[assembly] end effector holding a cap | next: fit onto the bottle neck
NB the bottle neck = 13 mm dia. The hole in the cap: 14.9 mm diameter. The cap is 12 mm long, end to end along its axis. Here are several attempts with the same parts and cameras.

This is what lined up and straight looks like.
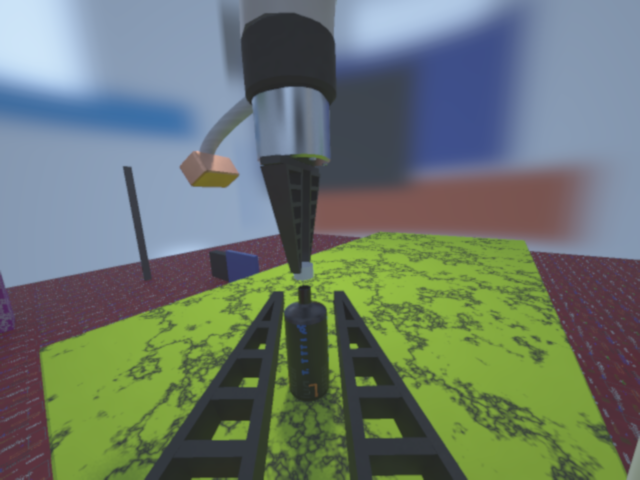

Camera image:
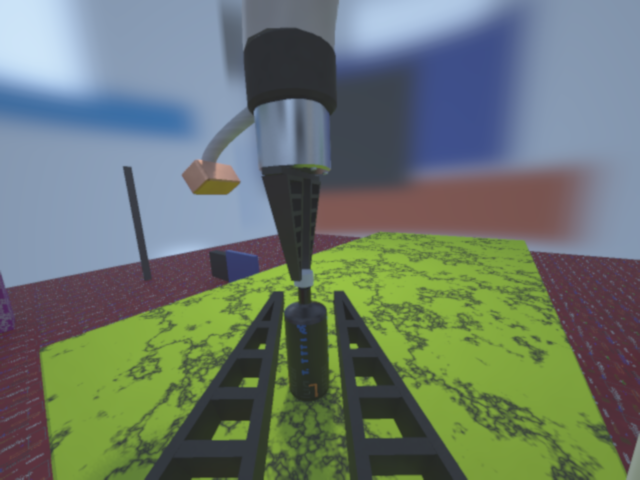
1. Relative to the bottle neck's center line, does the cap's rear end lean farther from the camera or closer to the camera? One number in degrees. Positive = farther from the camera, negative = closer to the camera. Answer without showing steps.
2
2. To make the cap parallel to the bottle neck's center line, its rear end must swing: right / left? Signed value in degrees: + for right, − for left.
-1
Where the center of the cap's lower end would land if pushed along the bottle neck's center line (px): (304, 287)

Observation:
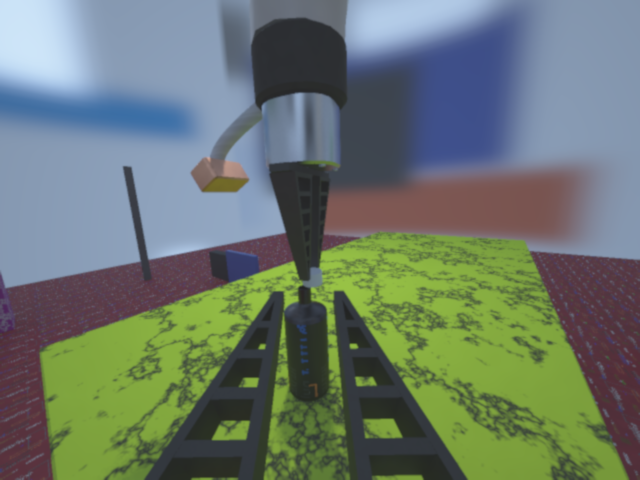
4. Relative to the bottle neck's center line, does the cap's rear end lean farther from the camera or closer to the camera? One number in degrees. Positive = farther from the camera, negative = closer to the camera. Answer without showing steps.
-3
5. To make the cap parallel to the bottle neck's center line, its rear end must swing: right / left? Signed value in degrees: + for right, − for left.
3
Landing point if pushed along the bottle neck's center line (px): (313, 288)
